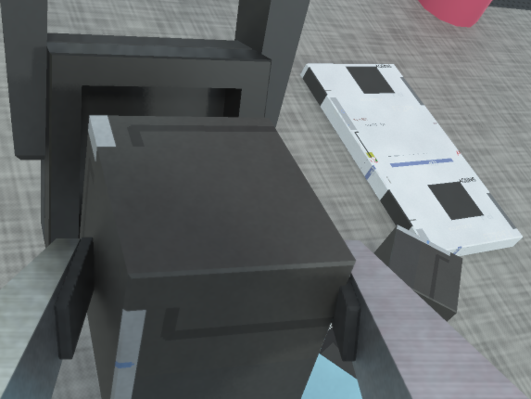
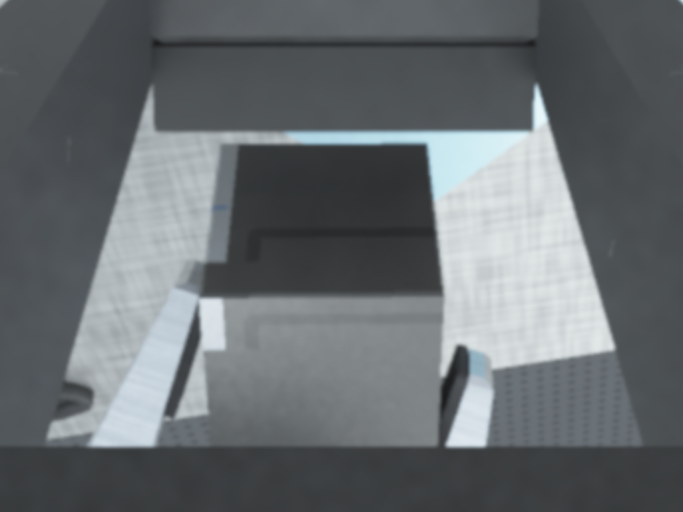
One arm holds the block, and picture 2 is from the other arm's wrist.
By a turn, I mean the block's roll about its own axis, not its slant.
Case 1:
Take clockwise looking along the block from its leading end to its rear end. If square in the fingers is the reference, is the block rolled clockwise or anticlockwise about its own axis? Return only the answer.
Anticlockwise
